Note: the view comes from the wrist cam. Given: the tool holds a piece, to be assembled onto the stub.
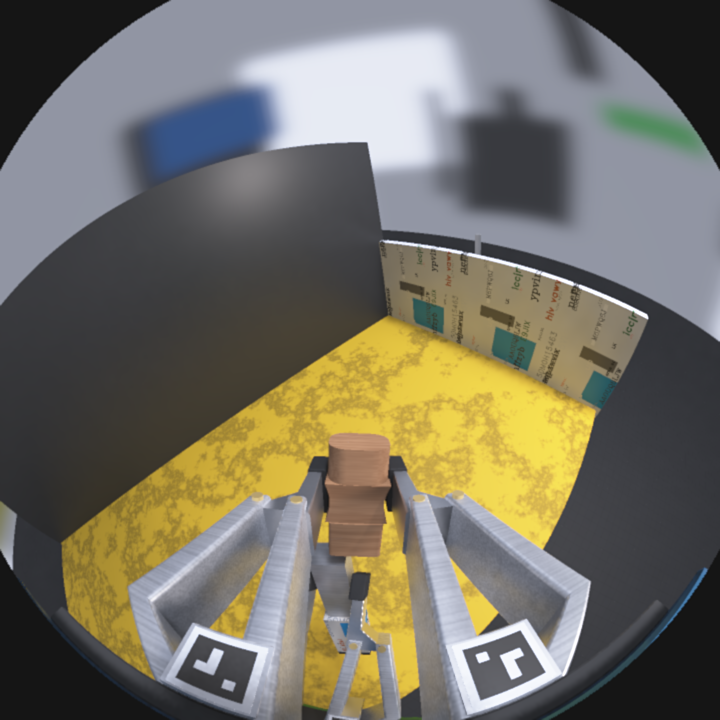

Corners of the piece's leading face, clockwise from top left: [332, 526], [376, 528], [380, 557], [328, 555]
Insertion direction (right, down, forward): [0.10, 0.99, 0.03]
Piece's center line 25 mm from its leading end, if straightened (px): [348, 507]
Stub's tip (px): [329, 553]
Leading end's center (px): [354, 541]
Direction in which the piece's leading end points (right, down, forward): [-0.05, 1.00, 0.02]
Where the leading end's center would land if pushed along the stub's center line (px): [356, 550]
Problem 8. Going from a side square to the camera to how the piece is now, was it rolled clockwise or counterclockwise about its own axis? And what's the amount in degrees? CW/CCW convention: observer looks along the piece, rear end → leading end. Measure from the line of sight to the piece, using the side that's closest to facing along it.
Counterclockwise, 1.6°
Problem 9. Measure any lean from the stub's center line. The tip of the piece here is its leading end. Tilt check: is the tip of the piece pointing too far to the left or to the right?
left
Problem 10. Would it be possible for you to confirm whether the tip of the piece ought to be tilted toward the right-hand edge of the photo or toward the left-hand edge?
It ought to be tilted toward the right-hand edge.
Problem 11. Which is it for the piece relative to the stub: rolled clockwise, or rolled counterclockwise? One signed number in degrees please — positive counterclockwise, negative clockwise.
4.3
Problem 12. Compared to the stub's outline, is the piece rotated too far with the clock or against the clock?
against
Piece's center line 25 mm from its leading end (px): [356, 506]
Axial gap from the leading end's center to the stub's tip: 8.1 mm
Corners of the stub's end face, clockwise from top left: [316, 542], [348, 542], [344, 565], [308, 564]
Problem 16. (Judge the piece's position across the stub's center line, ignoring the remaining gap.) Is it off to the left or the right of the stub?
right
